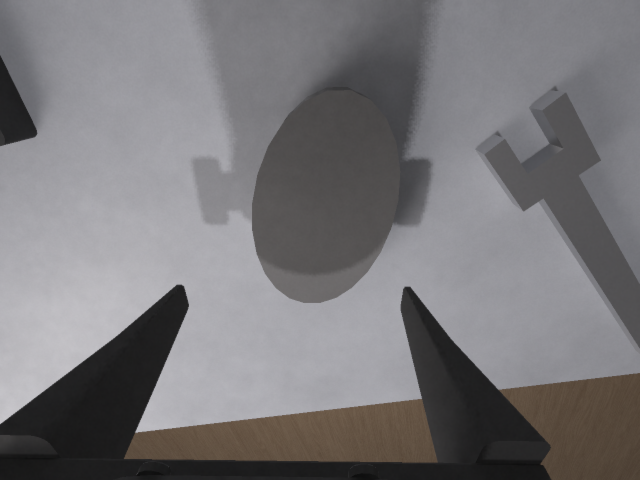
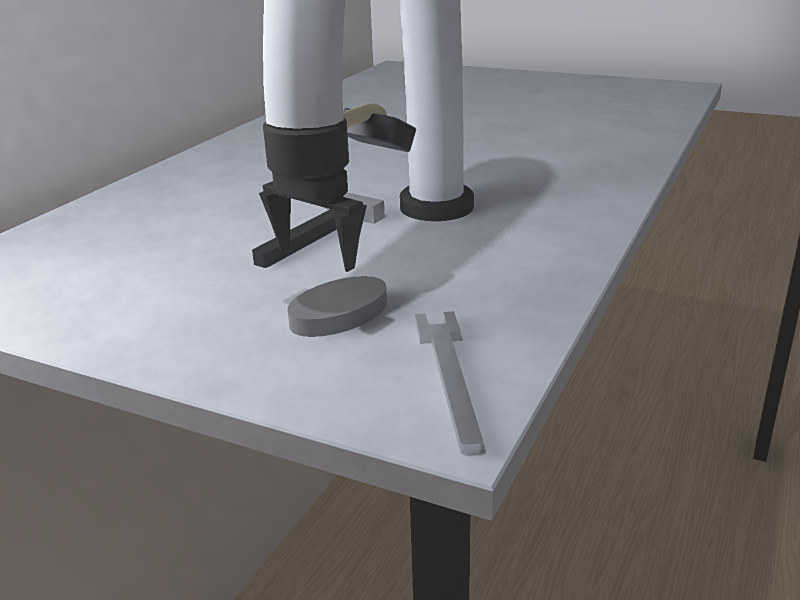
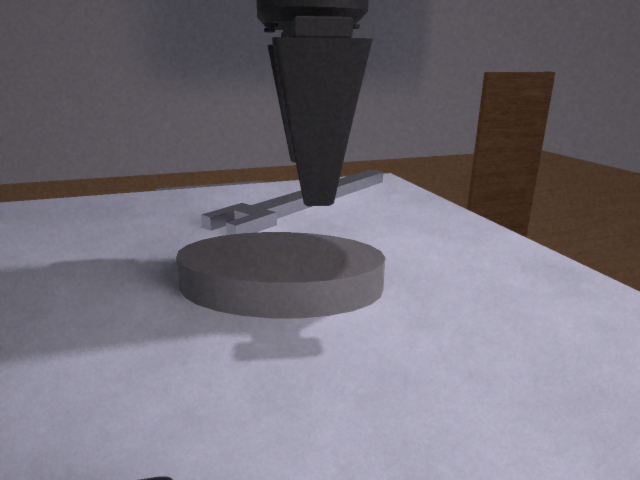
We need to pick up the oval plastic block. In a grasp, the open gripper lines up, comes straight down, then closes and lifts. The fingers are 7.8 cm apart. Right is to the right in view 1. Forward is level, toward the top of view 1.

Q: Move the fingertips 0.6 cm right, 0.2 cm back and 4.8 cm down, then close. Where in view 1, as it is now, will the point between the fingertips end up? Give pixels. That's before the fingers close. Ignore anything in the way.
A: (313, 236)

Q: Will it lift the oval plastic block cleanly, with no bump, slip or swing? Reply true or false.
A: true
